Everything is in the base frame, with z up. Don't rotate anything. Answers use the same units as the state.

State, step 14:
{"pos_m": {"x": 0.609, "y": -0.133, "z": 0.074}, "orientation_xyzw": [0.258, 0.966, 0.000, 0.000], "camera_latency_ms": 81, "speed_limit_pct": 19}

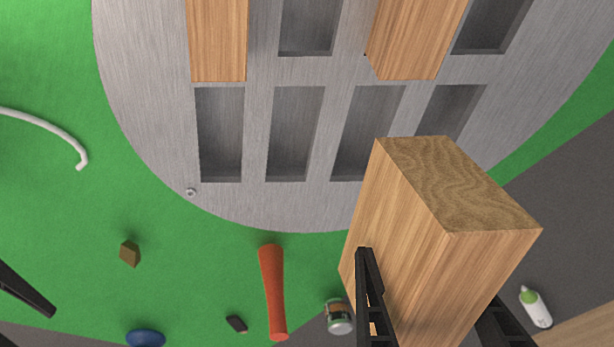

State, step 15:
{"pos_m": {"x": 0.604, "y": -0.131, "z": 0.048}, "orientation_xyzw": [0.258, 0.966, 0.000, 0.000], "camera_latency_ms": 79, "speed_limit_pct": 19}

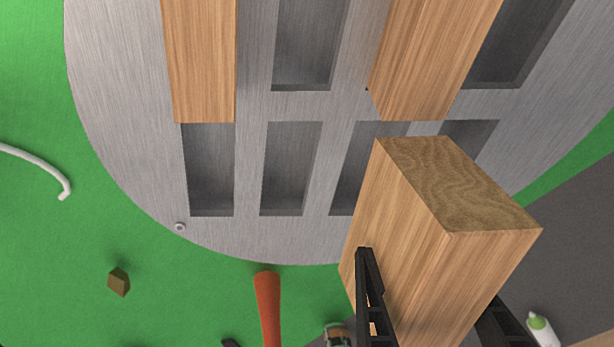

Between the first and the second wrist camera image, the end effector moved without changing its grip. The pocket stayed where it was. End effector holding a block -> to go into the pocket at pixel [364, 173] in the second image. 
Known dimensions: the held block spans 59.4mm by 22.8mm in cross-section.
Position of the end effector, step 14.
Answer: {"x": 0.609, "y": -0.133, "z": 0.074}
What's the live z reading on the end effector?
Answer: 0.048
